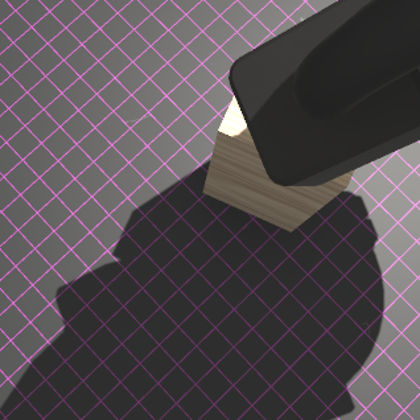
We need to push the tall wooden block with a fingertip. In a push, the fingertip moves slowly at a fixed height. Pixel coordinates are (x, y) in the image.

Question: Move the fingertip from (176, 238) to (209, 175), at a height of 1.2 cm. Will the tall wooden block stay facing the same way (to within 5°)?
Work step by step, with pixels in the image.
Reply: In the image, it goes mostly up.
The center of mass is at (271, 166). Projected to the push's height, it's at (259, 186).
The push's line passes left of the center of mass.
Pushing up, left of the center of mass, turns it clockwise.
Answer: No
